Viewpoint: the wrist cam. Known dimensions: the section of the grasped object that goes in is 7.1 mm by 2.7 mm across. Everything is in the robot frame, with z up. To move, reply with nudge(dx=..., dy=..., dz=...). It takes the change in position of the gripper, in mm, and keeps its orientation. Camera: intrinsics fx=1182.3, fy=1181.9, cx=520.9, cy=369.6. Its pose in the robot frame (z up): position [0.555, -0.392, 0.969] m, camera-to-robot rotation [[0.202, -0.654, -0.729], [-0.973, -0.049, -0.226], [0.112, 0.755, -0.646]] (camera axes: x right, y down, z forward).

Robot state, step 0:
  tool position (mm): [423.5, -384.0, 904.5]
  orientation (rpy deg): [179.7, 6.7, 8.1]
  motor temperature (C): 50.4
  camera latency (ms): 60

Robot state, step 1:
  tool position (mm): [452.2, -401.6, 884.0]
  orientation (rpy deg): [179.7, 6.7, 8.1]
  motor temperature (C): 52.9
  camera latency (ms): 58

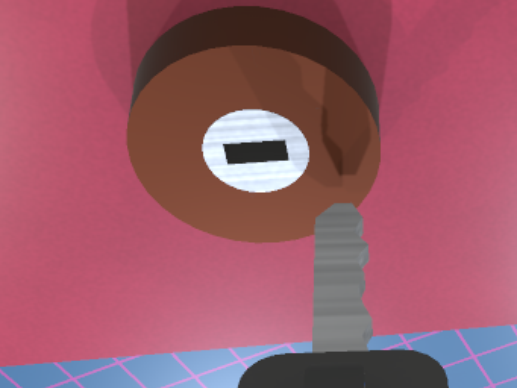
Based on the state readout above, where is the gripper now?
[452.2, -401.6, 884.0]

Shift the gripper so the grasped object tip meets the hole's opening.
nudge(dx=6.2, dy=11.5, dz=-2.7)

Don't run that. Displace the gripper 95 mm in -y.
nudge(dx=0.0, dy=-95.0, dz=0.0)

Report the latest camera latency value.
58 ms

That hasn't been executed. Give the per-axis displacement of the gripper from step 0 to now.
[28.7, -17.6, -20.5]
